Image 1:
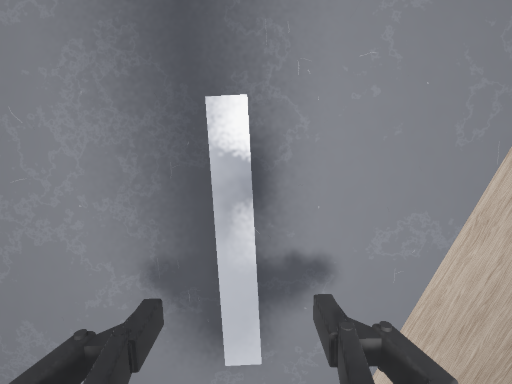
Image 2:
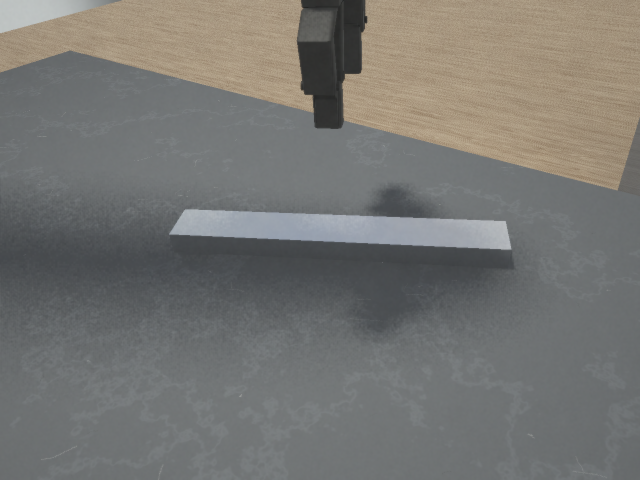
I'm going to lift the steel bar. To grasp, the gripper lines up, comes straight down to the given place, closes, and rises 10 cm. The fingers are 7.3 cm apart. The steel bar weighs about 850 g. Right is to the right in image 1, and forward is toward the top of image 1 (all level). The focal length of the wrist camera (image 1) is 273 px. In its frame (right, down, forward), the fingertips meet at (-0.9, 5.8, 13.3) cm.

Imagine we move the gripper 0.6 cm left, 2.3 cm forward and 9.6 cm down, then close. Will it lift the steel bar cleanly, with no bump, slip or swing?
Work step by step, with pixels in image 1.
Open fingertips: (193, 219) and (282, 216)
Their height above the table: 1.0 cm
Way in: clear.
The fingers overlap it by 0.5 cm from their tips.
Width at the pads: 3.1 cm
Once gripped, the pads press on it head-on.
Weight: about 850 g
Center of mass: (236, 237), 1.7 cm horizontally from the middle of where it's gripped
The pads can hold that.
Answer: Yes.

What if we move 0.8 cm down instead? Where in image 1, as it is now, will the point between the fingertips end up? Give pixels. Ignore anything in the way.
(239, 301)

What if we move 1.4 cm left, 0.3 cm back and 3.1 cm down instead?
(217, 285)

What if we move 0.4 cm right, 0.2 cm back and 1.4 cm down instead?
(246, 298)
